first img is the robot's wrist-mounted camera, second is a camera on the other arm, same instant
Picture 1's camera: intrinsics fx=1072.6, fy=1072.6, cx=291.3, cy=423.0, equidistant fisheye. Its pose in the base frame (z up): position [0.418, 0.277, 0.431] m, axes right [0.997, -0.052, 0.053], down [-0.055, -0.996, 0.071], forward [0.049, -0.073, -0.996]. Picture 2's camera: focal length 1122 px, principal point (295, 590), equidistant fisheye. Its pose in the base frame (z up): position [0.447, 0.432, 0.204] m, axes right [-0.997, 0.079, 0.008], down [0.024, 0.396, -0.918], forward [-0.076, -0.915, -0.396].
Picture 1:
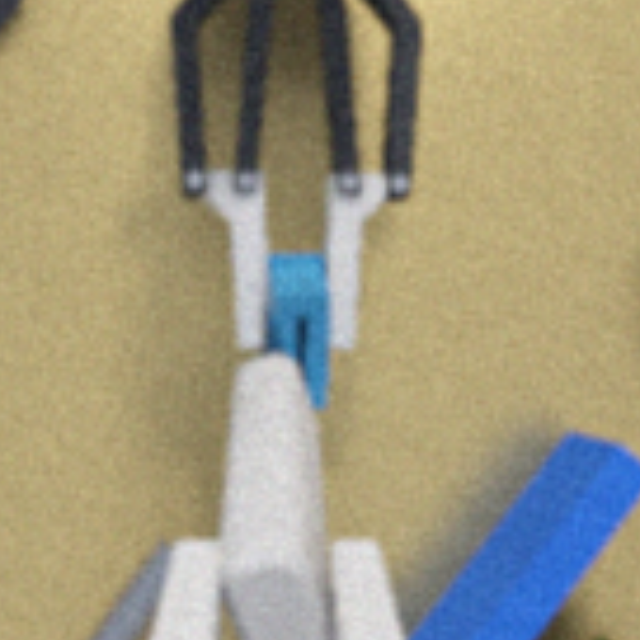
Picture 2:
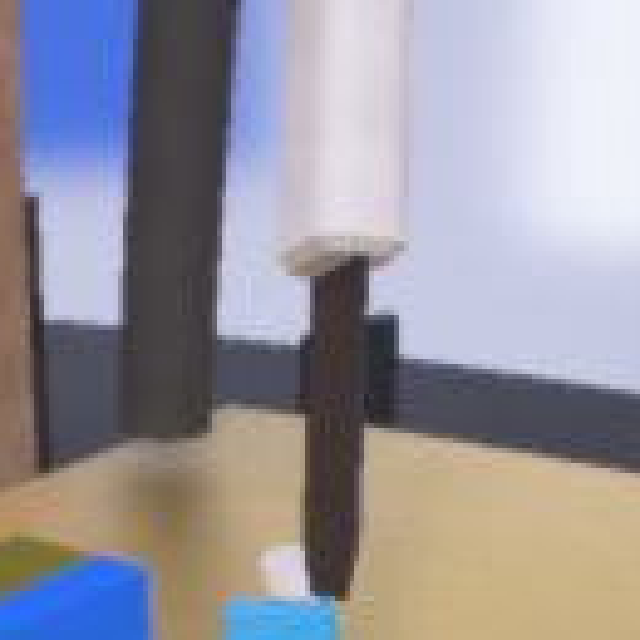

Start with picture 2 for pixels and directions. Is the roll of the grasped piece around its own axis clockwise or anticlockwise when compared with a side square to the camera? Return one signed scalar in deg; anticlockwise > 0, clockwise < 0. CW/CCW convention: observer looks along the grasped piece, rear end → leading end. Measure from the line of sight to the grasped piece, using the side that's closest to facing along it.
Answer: 23
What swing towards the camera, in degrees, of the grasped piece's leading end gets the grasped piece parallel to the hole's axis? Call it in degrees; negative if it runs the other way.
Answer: 1
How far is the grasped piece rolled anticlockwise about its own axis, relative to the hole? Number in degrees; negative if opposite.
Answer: 20
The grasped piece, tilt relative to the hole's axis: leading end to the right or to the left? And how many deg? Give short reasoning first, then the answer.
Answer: Leading end at (327, 597)
50 mm back along its center line: (338, 265)
If it were straight, that would be at (320, 266)
The difference has a component of 18.7 px to the right
At about 6.64 px/mm, that's 18.7 / 6.64 = 2.8 mm
Its rear end leans asin(2.8 / 50) = 3° that way, so its leading end points to the left
=> Left, 3°
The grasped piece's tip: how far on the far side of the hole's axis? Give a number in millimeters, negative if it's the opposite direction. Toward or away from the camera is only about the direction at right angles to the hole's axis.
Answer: -6.6
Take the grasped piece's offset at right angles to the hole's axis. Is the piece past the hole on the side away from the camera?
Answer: No
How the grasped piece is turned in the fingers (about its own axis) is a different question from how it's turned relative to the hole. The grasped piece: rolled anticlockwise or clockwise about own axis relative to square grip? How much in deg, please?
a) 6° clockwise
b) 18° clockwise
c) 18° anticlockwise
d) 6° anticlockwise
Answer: c
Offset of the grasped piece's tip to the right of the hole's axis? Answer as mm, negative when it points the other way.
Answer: 7.4
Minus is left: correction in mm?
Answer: -7.4 mm
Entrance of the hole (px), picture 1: (301, 352)
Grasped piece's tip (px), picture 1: (276, 330)
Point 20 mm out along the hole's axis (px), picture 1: (307, 380)
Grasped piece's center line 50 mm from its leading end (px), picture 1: (276, 401)
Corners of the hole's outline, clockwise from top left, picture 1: (297, 316), (308, 316), (305, 387), (295, 387)
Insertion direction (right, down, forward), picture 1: [-0.07, -0.43, 0.90]
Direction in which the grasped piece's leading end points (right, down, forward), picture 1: [-0.01, -0.41, 0.91]
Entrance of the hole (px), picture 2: (279, 601)
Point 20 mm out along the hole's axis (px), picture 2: (276, 472)
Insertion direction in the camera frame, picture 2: [0.02, 1.00, 0.03]
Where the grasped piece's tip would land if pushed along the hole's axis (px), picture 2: (327, 602)
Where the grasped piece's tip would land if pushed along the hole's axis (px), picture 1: (276, 329)
